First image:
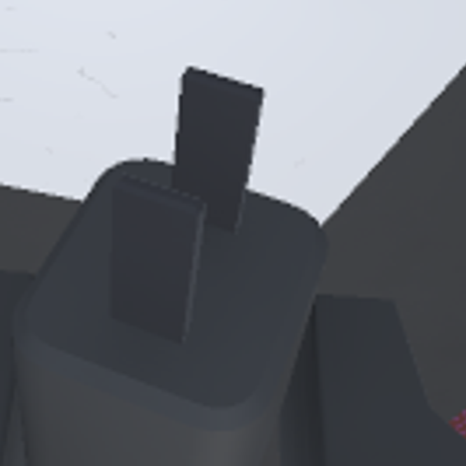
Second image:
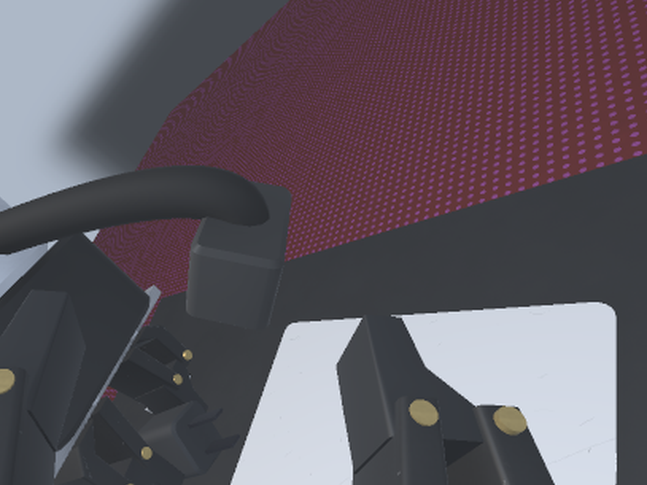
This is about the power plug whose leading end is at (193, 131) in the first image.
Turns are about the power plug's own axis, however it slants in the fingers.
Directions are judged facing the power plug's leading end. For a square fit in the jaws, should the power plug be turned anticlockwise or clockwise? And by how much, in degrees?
20 degrees anticlockwise
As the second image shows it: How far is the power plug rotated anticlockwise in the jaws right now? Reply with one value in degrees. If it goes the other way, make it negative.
-20
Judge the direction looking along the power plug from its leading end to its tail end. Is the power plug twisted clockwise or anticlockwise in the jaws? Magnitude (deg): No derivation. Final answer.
20 degrees clockwise
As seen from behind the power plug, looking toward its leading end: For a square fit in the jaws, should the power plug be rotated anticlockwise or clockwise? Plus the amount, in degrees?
20 degrees clockwise
